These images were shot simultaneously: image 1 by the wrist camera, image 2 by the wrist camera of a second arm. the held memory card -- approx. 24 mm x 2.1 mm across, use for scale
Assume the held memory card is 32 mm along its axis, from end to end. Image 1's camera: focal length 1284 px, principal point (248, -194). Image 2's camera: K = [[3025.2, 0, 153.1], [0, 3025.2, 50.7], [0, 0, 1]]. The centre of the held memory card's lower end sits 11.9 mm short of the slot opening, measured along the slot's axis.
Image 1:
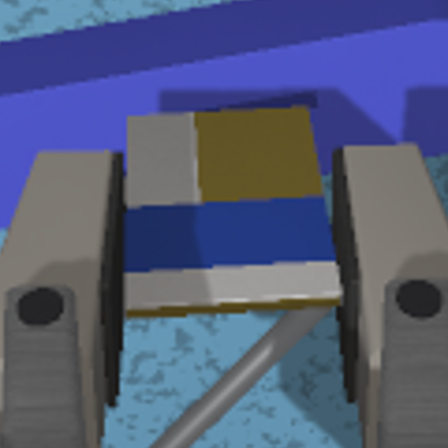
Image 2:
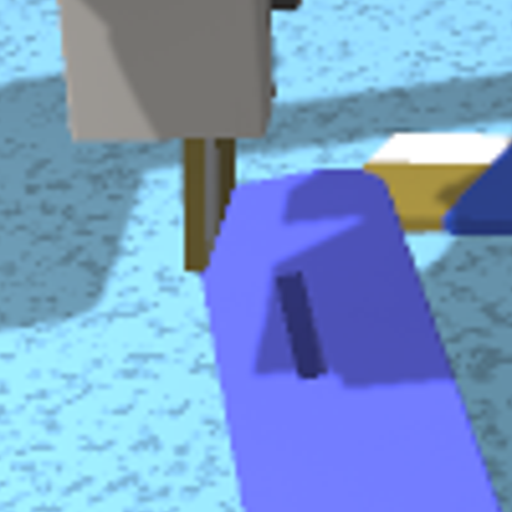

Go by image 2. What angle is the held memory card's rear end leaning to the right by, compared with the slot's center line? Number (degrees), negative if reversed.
10
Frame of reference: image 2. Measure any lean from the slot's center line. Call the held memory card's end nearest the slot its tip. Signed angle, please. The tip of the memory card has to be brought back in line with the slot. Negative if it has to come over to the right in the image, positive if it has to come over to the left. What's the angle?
-10°
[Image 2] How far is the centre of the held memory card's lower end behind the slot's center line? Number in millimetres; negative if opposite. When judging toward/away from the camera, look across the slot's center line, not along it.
0
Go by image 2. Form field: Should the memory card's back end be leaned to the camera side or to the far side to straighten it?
The back end should be leaned 3° to the camera side.
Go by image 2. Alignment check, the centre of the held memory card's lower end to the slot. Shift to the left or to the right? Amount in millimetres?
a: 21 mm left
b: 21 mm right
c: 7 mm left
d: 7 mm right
d
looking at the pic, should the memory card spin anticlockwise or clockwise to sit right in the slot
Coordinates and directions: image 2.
anticlockwise
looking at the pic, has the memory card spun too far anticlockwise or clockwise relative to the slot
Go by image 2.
clockwise
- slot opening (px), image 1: (231, 113)
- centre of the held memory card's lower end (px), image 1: (217, 116)
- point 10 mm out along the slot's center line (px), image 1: (230, 152)
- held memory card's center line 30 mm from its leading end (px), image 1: (233, 293)
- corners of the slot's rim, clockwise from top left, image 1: (145, 119), (315, 90), (318, 107), (149, 136)
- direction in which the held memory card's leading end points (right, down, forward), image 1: [-0.08, -0.45, 0.89]
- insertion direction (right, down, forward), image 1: [0.00, -0.30, 0.96]
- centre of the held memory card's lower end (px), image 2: (210, 229)
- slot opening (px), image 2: (300, 324)
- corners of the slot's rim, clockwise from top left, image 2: (274, 276), (301, 271), (328, 375), (299, 381)
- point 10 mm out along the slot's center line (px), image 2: (282, 232)
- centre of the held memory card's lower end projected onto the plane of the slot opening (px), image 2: (232, 339)
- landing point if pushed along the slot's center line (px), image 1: (219, 72)
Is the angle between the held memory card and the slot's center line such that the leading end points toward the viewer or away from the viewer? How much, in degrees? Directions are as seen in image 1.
toward, 9 degrees
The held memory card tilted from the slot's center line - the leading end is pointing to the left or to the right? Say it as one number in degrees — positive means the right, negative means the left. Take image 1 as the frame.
-5
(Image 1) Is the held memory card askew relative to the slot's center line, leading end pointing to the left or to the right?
left
